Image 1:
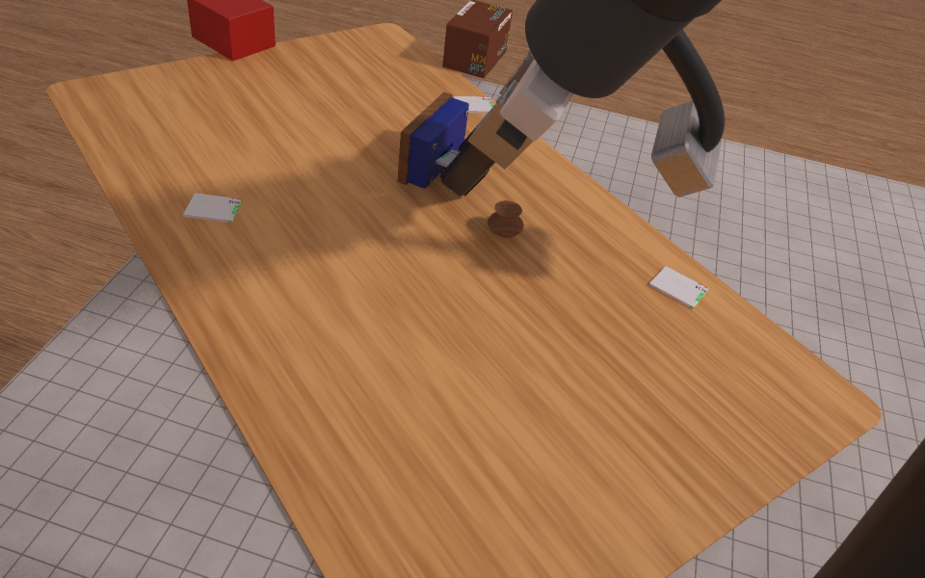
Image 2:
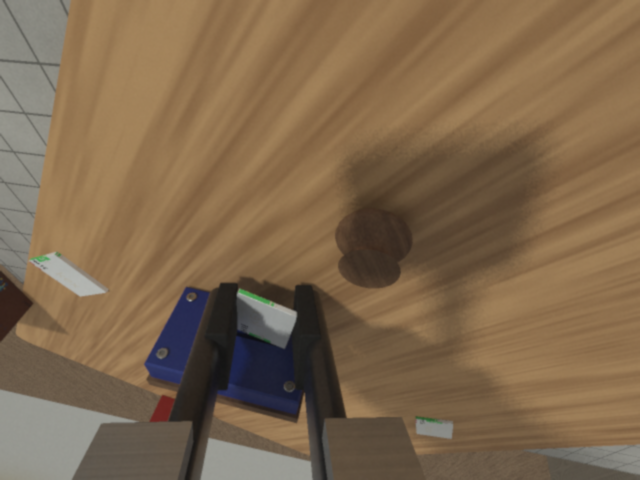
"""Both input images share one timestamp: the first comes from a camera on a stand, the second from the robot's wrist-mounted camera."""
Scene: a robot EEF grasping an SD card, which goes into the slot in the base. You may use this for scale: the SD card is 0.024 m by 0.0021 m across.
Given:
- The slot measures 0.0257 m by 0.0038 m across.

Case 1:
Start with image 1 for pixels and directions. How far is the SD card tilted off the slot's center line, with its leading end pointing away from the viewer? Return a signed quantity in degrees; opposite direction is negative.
5
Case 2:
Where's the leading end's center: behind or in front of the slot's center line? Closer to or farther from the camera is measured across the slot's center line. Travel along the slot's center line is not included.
in front
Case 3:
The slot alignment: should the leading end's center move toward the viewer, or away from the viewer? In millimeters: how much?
4.1 mm away
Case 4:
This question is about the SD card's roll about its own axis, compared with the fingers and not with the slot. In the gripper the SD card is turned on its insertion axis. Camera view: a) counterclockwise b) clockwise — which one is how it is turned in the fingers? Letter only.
b
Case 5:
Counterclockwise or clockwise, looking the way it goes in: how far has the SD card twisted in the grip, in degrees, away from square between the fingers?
clockwise, 21 degrees
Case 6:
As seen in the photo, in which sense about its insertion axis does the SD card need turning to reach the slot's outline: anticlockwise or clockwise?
anticlockwise
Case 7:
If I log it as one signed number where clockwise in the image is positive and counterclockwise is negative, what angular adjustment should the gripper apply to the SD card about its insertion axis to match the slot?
-6°
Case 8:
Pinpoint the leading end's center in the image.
[443, 155]
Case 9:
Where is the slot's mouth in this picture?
[445, 152]
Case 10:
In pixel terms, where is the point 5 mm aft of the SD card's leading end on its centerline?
[449, 158]
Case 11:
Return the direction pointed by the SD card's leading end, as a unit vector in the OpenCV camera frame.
[-0.86, -0.40, 0.32]
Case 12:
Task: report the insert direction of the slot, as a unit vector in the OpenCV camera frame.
[-0.90, -0.36, 0.25]
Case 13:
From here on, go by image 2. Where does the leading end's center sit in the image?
[260, 336]
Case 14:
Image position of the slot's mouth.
[249, 335]
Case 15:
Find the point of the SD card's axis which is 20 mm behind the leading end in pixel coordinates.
[264, 316]
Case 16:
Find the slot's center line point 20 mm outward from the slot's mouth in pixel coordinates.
[248, 313]
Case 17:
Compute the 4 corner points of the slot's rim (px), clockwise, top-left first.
[222, 324], [278, 338], [276, 346], [219, 331]
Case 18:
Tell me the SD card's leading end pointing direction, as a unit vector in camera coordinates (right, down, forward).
[-0.22, 0.60, 0.77]
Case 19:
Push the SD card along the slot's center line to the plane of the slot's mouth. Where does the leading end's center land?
[260, 337]
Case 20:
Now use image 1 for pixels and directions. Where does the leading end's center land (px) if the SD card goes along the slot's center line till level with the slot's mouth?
[442, 155]
